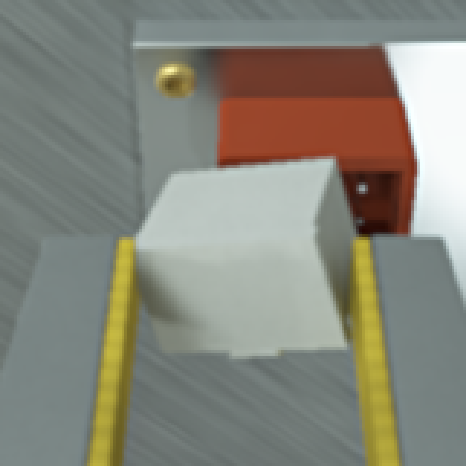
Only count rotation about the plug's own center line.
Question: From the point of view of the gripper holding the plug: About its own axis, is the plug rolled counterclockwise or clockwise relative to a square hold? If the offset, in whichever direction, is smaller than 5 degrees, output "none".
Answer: counterclockwise

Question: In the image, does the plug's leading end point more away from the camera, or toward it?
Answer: away

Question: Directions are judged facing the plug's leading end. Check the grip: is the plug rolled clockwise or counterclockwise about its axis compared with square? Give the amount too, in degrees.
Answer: 17 degrees clockwise
